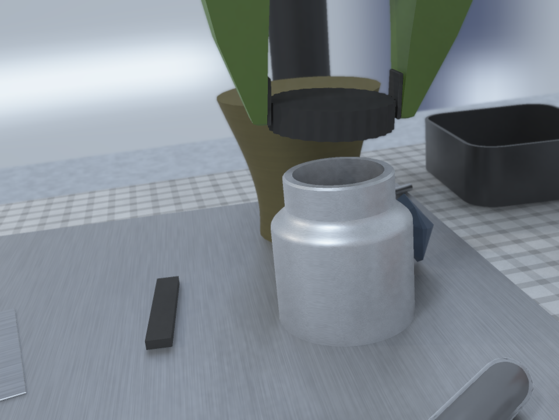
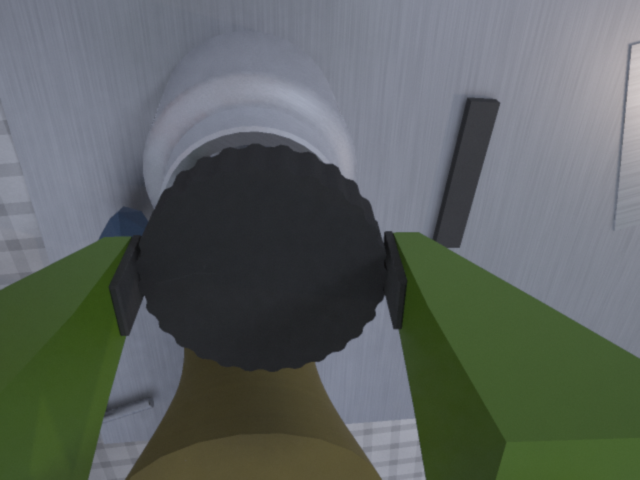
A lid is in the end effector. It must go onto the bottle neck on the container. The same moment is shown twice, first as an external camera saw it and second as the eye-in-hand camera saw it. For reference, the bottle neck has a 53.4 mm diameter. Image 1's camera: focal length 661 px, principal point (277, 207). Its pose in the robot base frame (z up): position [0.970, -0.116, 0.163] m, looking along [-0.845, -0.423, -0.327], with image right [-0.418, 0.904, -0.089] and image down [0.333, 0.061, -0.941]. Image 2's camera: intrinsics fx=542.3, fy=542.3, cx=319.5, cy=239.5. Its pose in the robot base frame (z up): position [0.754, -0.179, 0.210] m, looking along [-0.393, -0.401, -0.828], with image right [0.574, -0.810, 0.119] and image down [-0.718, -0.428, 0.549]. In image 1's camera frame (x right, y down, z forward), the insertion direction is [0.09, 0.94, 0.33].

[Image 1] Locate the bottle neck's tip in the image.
(337, 171)

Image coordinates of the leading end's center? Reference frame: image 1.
(330, 126)

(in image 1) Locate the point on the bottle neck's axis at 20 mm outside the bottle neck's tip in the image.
(335, 130)

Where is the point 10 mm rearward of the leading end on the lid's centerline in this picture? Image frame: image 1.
(331, 104)

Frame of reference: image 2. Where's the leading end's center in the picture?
(266, 251)

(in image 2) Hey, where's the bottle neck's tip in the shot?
(254, 215)

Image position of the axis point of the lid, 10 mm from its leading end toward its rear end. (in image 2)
(264, 274)

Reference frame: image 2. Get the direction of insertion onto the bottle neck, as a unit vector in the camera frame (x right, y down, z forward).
[-0.12, -0.55, 0.83]

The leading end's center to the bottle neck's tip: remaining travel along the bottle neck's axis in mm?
22.5 mm

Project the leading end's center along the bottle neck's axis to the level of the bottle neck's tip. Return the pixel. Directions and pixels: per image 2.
(263, 207)

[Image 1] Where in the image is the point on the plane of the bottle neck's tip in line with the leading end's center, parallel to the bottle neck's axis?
(333, 173)

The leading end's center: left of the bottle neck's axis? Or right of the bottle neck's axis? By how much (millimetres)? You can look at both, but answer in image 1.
left, 2.0 mm

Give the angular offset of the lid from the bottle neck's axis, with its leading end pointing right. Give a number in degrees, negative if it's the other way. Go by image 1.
-5

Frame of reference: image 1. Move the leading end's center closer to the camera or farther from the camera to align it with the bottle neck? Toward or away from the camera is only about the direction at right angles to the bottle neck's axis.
farther

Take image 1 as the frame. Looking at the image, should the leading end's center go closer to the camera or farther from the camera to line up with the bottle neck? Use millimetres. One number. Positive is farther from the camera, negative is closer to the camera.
+3.2

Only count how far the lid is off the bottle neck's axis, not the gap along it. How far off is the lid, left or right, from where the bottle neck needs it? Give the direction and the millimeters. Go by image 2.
2.7 mm right
